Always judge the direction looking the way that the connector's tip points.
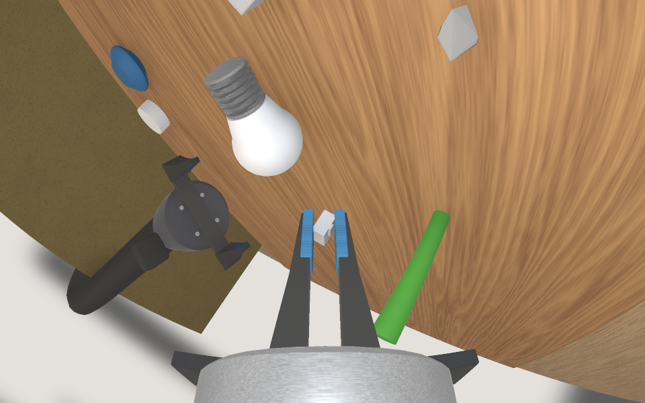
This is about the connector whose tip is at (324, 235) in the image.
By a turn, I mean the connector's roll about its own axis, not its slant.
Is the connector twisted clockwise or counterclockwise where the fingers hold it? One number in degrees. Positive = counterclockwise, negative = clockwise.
-31
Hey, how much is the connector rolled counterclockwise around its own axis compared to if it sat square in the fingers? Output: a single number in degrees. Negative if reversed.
-31
